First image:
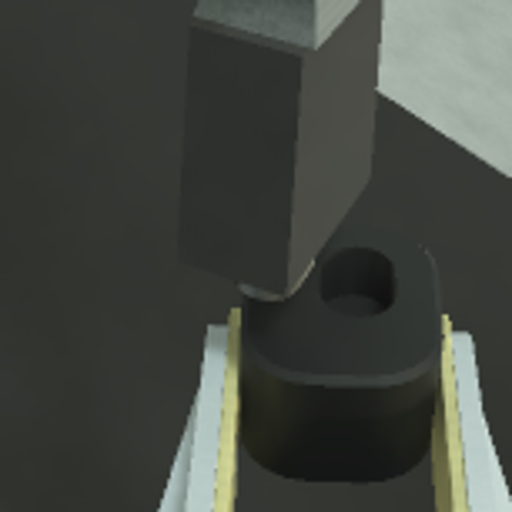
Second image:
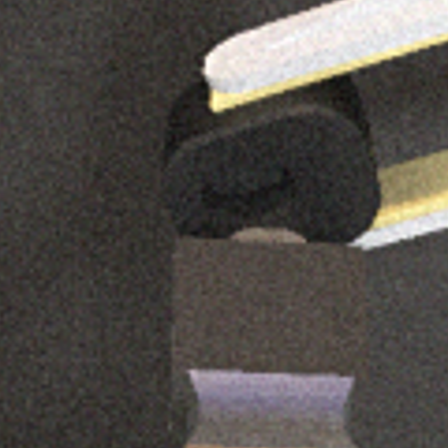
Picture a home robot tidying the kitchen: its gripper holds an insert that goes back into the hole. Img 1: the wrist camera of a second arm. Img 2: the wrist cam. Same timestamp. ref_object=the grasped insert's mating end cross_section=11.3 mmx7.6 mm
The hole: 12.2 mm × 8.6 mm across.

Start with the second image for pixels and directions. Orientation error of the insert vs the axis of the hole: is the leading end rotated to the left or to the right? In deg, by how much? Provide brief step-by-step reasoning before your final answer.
Leading end at (266, 252)
30 mm back along its center line: (268, 390)
If it were straight, that would be at (274, 395)
The difference has a component of 5.6 px to the left
At about 8.74 px/mm, that's 5.6 / 8.74 = 0.6 mm
Its tail end leans asin(0.6 / 30) = 1° that way, so its leading end points to the right
So: right, 1°
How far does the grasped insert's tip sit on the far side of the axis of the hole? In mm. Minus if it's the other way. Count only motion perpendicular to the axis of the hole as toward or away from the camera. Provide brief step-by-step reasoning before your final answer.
The second image: leading end at (266, 252), hole at (248, 191)
The first image: leading end at (274, 270), hole at (357, 281)
Let g be the gap along the axis, d the offset away from the second image's camera, and s the offset to the right in the second image
s ≈ 2.0 mm
In the second image it looks 8.1 mm out along the axis: 0.51 g + 0.86 d - 0.01 s = 8.1
In the first image it looks 0.4 mm out along the axis: 0.76 g + 0.16 d - 0.63 s = 0.4
Solving: g = 0.2 mm, d = 9.3 mm
So: 9.3
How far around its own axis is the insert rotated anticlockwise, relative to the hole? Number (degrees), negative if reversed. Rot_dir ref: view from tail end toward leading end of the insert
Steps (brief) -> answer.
Across its leading end, its midline runs from (226, 251) to (307, 254)
Matched to the hole, that would run from (228, 264) to (305, 241)
So it's rolled about 23° clockwise
So: -23
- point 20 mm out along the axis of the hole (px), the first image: (368, 134)
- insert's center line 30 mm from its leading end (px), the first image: (289, 40)
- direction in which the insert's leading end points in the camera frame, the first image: [-0.07, 0.84, 0.54]
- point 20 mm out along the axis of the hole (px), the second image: (251, 279)
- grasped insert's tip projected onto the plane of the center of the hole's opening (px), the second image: (266, 251)
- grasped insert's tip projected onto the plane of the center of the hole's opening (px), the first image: (274, 273)
